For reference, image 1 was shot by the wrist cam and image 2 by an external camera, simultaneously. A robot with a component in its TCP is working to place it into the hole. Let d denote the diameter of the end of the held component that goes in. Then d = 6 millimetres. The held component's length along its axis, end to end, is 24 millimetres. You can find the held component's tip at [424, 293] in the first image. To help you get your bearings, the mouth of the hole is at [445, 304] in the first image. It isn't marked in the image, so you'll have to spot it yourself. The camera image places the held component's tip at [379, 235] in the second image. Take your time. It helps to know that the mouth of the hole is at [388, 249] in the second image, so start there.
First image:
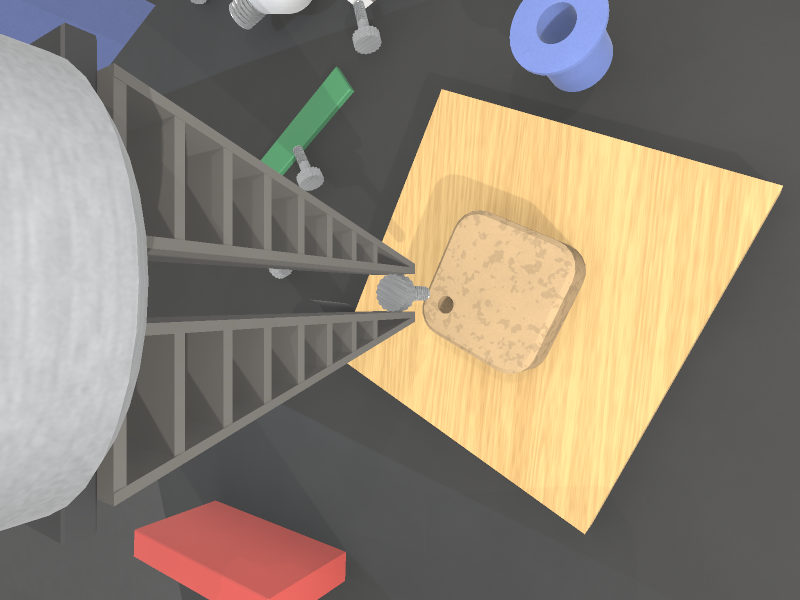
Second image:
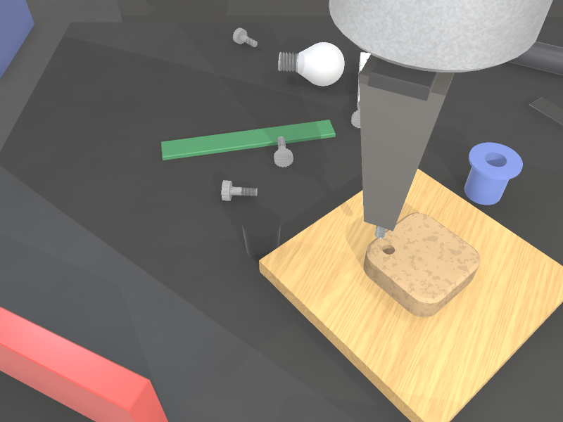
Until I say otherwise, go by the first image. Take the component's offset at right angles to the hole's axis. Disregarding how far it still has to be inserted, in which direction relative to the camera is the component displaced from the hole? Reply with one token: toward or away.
away
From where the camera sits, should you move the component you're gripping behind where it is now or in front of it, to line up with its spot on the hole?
In front
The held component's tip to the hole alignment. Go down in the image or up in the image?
down
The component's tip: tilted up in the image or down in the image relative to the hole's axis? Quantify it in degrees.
up, 1 deg
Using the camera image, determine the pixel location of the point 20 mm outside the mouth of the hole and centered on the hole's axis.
[420, 304]
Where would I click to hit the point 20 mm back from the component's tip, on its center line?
[397, 292]
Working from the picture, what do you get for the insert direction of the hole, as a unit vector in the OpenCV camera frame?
[0.56, 0.02, 0.83]
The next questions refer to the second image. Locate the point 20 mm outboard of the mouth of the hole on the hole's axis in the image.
[393, 228]
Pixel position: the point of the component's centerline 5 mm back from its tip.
[380, 229]
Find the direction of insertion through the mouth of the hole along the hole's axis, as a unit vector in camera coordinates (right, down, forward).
[0.00, 0.66, 0.75]
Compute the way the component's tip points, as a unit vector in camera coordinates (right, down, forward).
[0.00, 0.65, 0.76]
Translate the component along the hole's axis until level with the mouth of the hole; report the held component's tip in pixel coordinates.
[378, 240]
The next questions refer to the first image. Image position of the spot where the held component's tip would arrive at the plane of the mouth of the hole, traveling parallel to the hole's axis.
[430, 293]
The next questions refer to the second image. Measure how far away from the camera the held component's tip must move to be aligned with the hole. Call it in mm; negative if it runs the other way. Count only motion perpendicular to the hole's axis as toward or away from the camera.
-5.3
